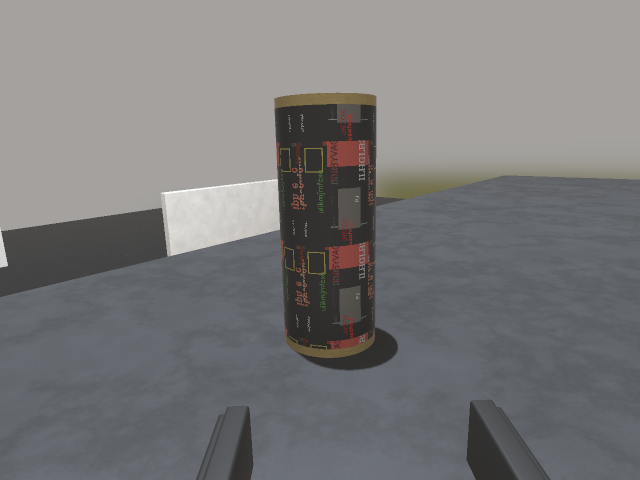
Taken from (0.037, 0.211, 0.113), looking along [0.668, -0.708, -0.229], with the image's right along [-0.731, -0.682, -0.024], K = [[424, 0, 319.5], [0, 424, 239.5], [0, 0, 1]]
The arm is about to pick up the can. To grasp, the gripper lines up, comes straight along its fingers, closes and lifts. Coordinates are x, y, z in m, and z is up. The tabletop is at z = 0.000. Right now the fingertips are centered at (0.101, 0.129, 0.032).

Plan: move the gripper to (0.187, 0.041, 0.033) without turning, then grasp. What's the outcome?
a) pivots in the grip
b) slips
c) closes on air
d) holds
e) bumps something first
d

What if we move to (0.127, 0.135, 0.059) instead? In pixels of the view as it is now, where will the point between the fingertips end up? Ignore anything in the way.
(275, 326)

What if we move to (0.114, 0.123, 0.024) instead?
(337, 429)

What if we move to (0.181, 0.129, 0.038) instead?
(202, 333)

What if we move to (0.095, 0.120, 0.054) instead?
(396, 357)

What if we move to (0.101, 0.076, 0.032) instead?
(447, 361)

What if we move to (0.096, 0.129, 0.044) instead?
(373, 403)

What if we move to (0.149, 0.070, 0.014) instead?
(355, 357)

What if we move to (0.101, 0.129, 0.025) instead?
(359, 455)
